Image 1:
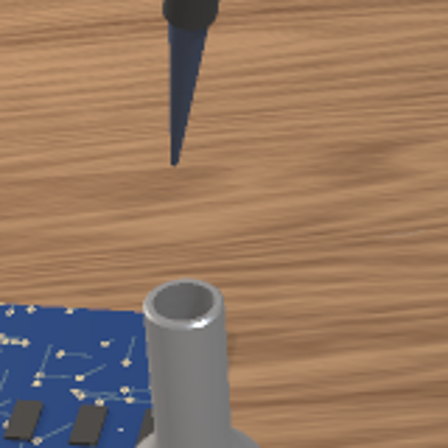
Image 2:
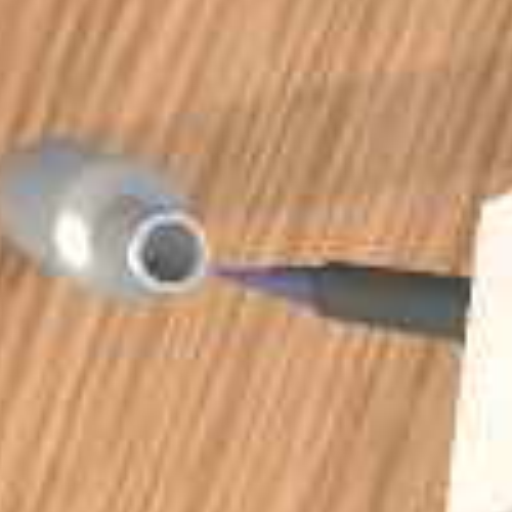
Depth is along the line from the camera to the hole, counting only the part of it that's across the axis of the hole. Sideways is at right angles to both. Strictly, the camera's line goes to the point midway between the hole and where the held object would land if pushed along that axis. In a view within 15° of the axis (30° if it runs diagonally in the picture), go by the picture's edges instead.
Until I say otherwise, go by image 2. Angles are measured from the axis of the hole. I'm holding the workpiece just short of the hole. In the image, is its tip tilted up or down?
Down

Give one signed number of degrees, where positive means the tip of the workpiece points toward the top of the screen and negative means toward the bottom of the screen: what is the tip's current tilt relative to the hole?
-7

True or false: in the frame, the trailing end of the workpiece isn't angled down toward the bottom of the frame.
True

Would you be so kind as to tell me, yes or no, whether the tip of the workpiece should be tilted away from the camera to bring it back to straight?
Yes

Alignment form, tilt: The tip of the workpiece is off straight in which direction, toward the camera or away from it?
The tip is off straight by 13° toward the camera.

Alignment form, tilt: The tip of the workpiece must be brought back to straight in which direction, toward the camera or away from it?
The tip must be brought back 13° away from the camera.
